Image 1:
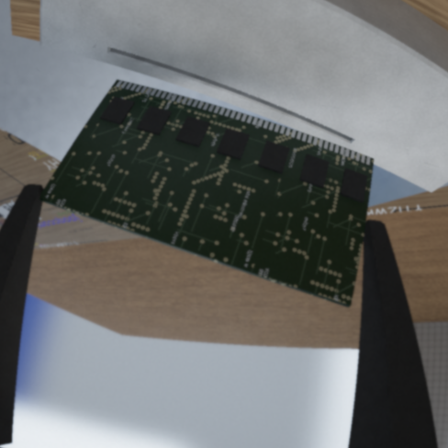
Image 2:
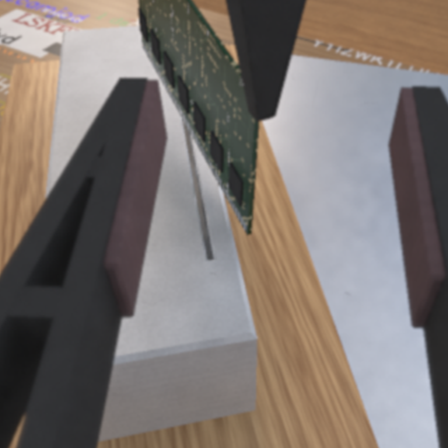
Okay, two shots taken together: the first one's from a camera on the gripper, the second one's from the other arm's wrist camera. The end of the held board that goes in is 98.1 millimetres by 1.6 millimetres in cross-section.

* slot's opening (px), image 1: (238, 93)
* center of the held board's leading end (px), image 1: (242, 114)
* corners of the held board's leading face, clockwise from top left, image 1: (123, 80), (367, 155), (366, 158), (123, 83)
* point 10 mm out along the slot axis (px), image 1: (234, 112)
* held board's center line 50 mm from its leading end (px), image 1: (194, 232)
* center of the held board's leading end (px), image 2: (189, 127)
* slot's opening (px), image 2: (191, 153)
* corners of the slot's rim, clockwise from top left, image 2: (175, 83), (180, 82), (213, 252), (206, 253)
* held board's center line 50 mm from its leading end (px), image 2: (185, 10)
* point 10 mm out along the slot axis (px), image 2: (189, 130)
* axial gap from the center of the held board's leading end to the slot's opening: 9.1 mm
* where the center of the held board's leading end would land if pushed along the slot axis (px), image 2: (190, 148)
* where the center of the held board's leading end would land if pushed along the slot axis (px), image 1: (246, 96)

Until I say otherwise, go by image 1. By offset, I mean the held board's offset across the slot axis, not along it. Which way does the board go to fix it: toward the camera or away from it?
Toward the camera, 0.9 mm.

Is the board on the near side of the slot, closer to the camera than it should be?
No

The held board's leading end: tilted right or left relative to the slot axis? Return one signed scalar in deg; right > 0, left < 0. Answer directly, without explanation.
9

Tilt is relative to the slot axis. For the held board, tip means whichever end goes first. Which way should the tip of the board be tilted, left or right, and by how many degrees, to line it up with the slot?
Left, 9 degrees

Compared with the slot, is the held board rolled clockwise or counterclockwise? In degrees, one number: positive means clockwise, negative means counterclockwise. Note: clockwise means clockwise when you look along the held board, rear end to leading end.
-15

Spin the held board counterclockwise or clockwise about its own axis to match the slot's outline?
clockwise

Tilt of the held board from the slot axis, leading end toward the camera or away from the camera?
away

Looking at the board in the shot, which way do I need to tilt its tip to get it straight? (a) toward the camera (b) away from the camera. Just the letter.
a
